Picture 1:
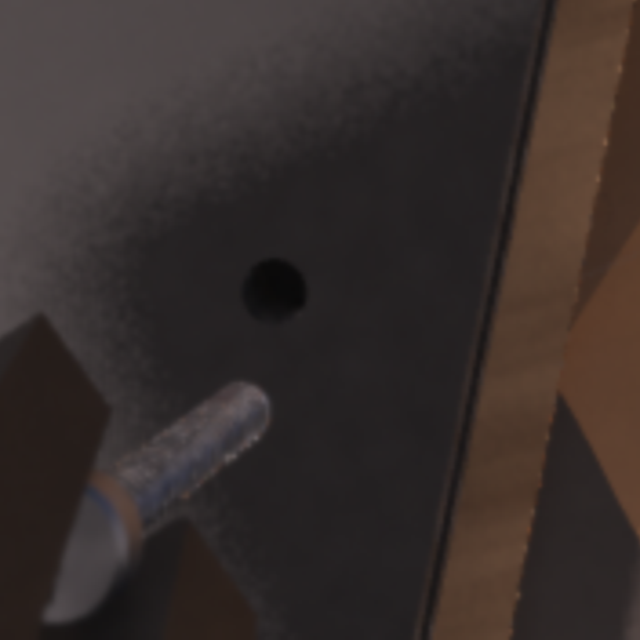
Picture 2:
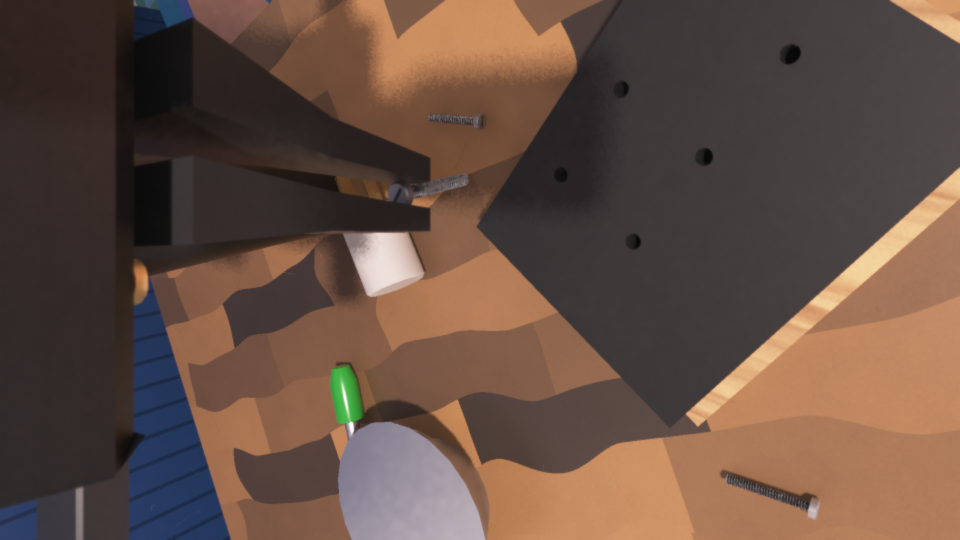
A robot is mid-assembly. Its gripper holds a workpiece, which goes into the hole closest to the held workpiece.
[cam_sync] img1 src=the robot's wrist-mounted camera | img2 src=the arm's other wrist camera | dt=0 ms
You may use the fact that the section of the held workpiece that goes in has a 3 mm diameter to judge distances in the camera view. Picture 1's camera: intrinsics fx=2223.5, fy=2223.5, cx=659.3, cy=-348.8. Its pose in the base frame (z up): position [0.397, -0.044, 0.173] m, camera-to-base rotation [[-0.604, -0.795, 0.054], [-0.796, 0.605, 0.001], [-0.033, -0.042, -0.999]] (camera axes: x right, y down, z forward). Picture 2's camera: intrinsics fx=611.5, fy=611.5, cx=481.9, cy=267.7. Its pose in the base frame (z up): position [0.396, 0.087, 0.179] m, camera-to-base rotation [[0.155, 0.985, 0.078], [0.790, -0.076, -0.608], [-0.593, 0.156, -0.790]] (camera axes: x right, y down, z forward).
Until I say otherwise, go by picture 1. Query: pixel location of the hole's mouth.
[274, 291]

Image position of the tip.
[243, 411]

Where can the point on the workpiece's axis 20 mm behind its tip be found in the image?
[95, 522]

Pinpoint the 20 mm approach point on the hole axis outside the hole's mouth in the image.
[201, 378]

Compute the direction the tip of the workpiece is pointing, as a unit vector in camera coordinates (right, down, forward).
[0.12, 0.11, 0.99]

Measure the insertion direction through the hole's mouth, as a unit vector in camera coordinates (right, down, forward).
[0.03, 0.04, 1.00]

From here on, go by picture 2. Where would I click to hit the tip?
[463, 179]

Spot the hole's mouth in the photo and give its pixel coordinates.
[560, 174]

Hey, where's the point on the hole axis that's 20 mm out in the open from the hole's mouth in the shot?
[522, 177]

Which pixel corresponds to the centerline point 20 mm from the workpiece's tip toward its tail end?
[410, 192]

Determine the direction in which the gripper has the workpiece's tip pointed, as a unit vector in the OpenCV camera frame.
[0.55, -0.26, 0.79]

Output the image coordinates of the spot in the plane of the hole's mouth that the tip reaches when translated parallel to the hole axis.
[540, 174]

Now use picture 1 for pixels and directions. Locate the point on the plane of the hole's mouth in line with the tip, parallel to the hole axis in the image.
[363, 248]

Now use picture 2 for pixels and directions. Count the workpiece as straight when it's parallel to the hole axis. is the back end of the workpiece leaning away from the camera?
no

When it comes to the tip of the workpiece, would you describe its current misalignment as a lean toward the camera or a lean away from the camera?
Away

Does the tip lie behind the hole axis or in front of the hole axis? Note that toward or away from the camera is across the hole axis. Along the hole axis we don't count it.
Behind

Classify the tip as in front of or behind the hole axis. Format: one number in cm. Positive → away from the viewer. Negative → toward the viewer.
0.65

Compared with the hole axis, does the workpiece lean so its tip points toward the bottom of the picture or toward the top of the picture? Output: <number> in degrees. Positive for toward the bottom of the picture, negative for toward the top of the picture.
-6
